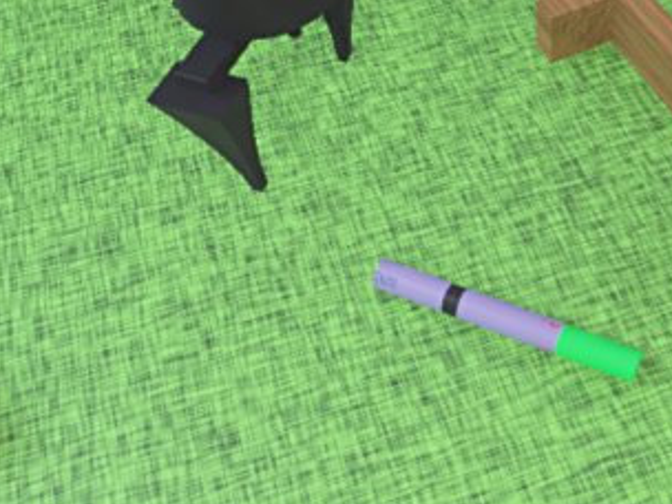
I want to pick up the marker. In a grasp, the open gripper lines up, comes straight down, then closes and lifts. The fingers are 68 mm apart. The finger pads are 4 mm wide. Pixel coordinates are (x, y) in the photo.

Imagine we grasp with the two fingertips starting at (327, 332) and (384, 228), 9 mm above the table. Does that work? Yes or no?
No
